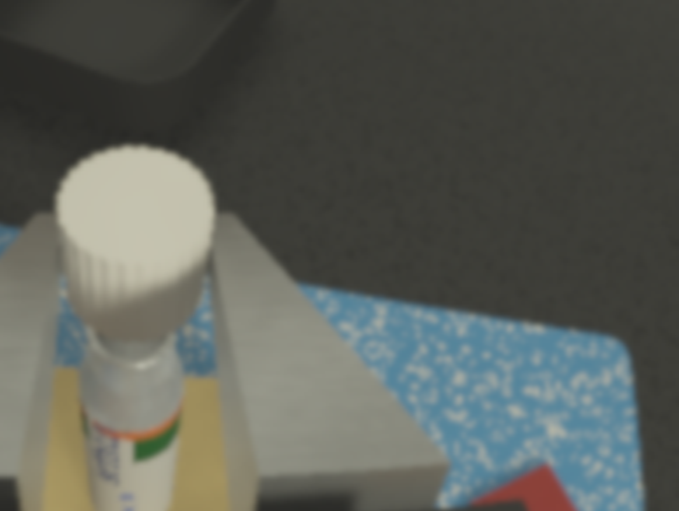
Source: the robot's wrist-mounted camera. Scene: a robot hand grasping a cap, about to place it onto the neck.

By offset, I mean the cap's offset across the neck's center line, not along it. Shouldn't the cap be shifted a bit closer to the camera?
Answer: No
